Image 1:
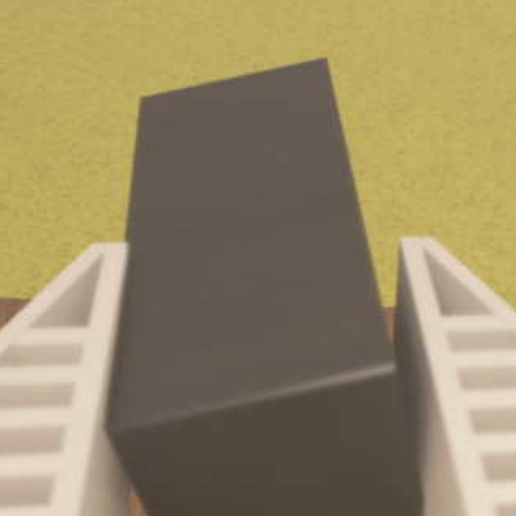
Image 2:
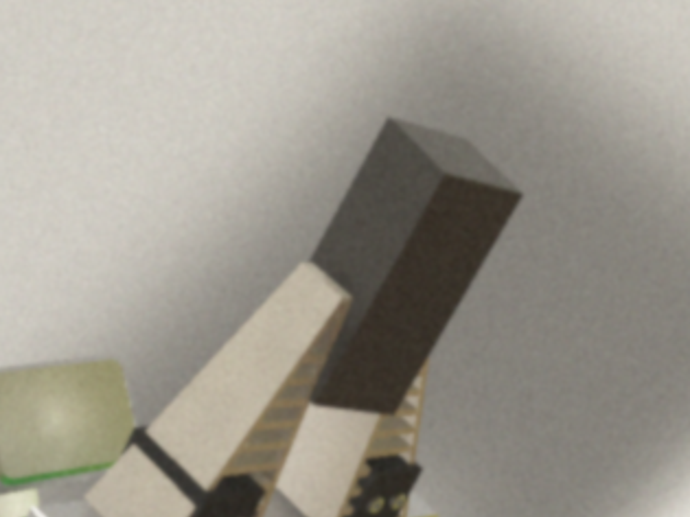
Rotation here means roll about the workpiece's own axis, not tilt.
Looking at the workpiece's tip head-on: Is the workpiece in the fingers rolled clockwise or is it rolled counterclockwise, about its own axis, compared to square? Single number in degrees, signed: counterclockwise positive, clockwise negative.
-12
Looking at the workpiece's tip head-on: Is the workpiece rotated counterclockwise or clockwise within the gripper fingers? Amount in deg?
clockwise, 12°
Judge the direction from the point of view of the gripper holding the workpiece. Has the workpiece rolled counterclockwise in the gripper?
yes
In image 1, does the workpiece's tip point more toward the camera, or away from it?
away
